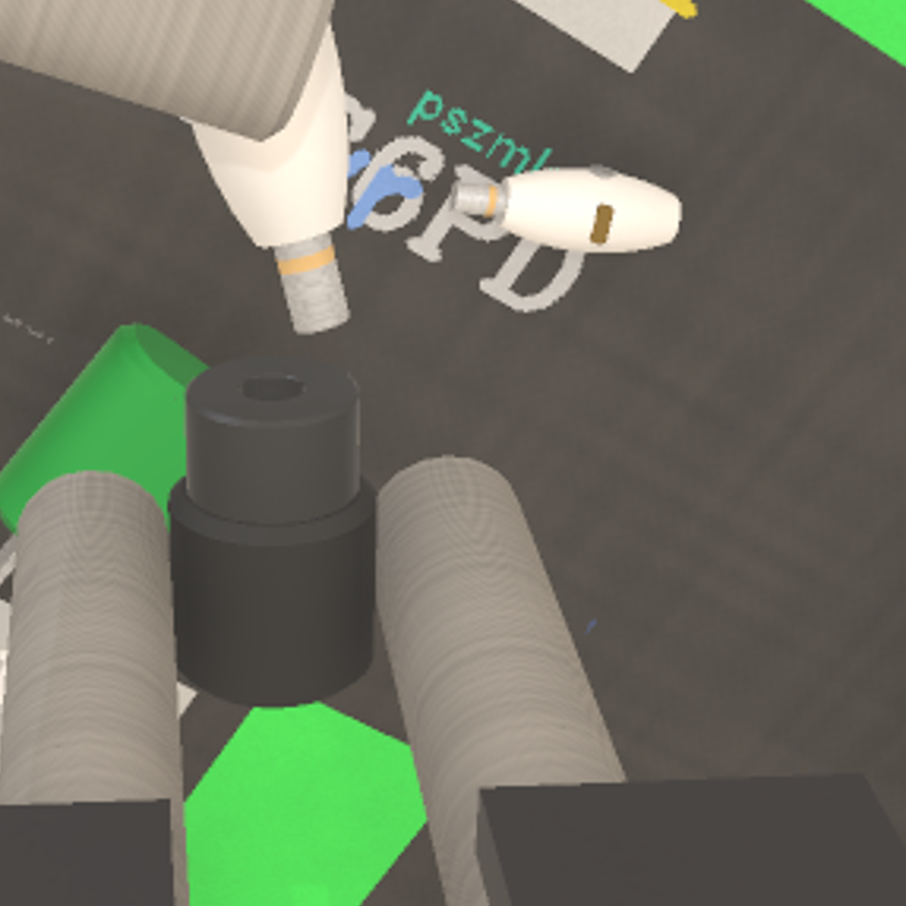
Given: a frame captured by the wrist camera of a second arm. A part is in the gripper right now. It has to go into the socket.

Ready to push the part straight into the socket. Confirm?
Not yet. Swing the part's rear end 14.3 deg right and 7.9 deg to the near side, pivoting on its tip. Shift the part 3.8 mm left and 3.1 mm to the near side. Then guide it straight in.
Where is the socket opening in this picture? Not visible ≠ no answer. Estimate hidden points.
[271, 387]
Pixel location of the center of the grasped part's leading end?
[322, 324]
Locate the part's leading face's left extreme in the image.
[295, 331]
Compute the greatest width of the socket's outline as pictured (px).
64
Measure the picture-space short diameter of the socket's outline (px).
25
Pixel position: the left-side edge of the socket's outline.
[239, 387]
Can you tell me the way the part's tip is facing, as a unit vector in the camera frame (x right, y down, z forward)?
[0.27, 0.90, 0.35]
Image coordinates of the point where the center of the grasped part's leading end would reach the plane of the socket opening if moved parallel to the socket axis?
[321, 371]
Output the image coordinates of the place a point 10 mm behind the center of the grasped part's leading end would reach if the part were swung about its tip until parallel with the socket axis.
[323, 194]
